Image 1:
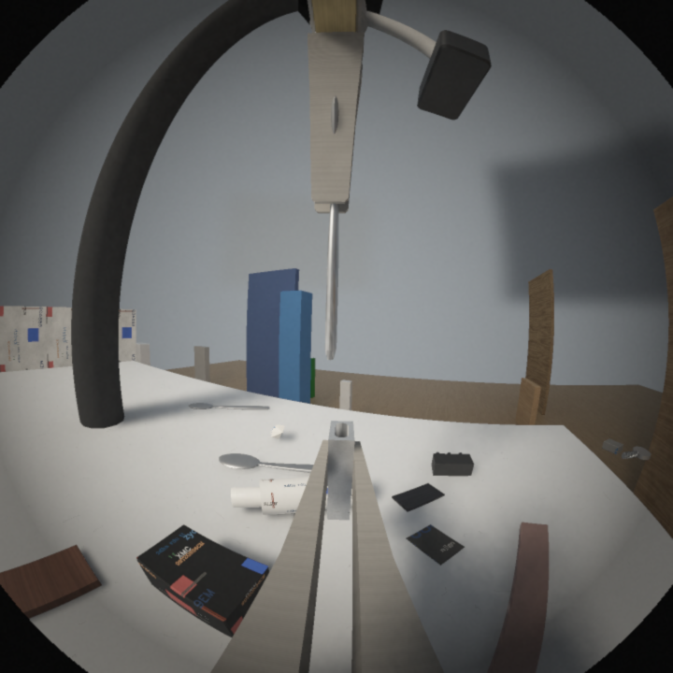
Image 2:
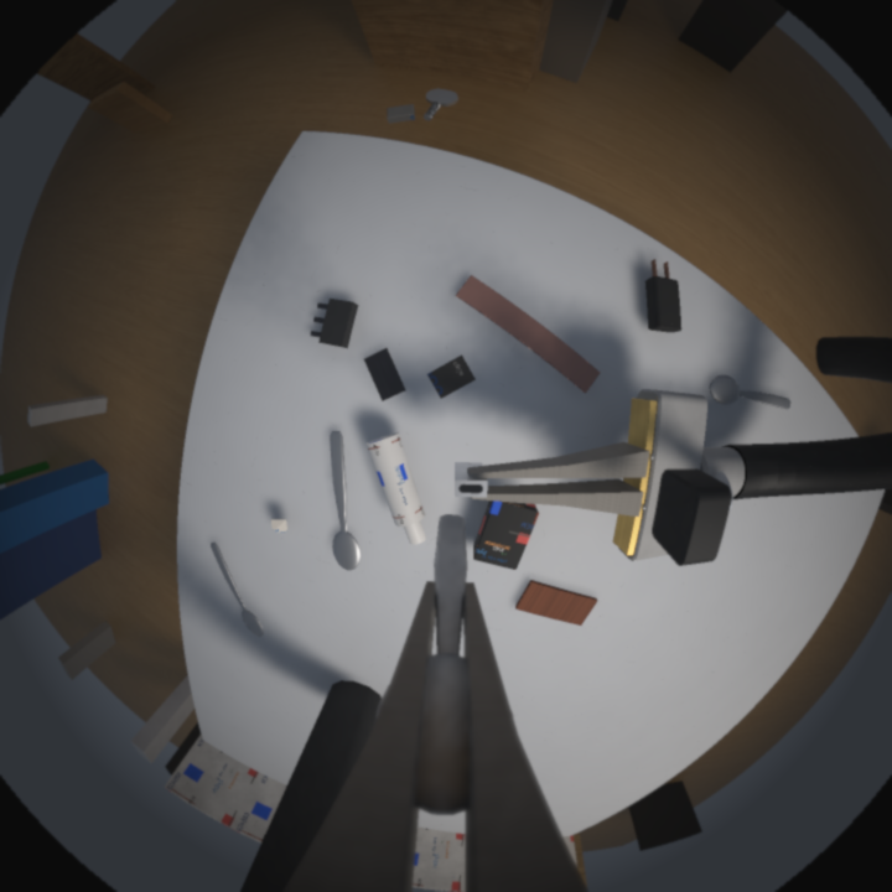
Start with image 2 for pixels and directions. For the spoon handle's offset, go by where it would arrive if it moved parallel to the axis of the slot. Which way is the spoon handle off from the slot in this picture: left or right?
left
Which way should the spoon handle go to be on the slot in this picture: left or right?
right
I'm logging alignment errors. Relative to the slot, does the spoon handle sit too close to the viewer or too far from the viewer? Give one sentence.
It sits too far from the viewer.
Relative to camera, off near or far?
Far
